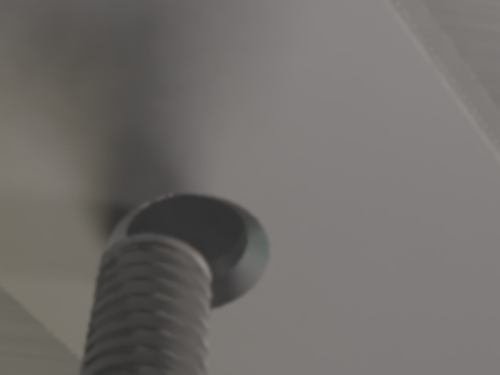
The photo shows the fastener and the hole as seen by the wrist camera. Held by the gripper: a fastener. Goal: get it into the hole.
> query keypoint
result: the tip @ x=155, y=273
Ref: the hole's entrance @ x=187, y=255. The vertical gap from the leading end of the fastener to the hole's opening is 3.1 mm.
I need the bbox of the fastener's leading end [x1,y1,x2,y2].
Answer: [100, 231, 211, 314]

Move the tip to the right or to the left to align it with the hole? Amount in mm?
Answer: right, 3.5 mm

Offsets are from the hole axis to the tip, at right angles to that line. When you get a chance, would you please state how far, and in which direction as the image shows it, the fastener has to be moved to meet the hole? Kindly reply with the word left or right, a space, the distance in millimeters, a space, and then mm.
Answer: right 3.5 mm

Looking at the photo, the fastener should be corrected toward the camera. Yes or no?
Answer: No

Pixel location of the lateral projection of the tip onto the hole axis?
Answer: x=190, y=278

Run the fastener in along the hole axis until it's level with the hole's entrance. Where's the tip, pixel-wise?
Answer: x=154, y=250

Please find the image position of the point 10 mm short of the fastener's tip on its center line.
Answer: x=145, y=356
